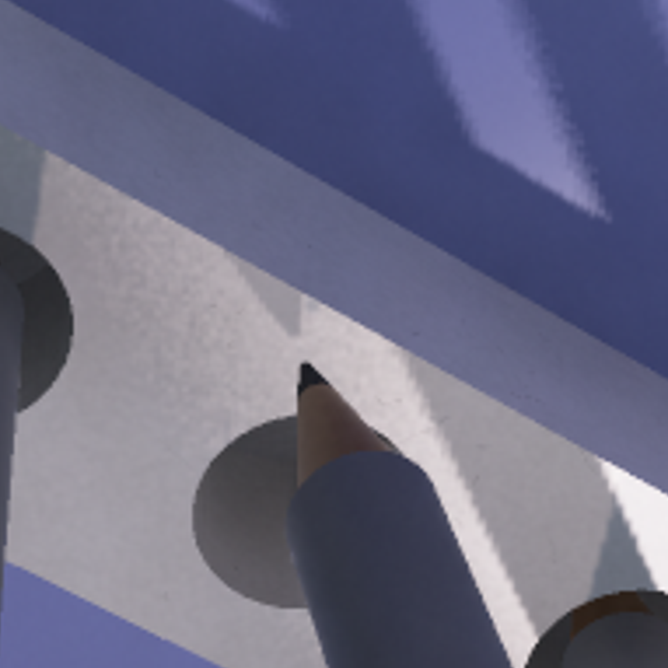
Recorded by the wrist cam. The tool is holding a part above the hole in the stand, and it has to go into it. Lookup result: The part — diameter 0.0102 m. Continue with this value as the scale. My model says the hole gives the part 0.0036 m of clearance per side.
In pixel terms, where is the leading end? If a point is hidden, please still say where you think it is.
(305,368)

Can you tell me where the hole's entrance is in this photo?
(307,513)

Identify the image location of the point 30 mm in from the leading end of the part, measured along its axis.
(406,634)

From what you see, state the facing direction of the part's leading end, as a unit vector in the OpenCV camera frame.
[-0.22, -0.37, 0.90]

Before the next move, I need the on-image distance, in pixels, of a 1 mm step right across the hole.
13.3

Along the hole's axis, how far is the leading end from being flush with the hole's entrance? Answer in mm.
2.4 mm

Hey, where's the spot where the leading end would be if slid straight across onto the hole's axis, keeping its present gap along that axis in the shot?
(309,531)

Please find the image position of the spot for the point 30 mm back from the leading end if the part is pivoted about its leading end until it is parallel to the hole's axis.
(344,632)

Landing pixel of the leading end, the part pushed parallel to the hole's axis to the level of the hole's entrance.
(303,351)

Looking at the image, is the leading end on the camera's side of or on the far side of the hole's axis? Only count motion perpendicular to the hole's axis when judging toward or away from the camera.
camera's side

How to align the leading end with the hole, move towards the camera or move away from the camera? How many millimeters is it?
away, 13.9 mm

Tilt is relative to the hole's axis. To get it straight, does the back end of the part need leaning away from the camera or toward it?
Toward the camera

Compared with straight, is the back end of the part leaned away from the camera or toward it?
Away from the camera

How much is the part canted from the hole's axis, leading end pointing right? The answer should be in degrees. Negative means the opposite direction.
-7
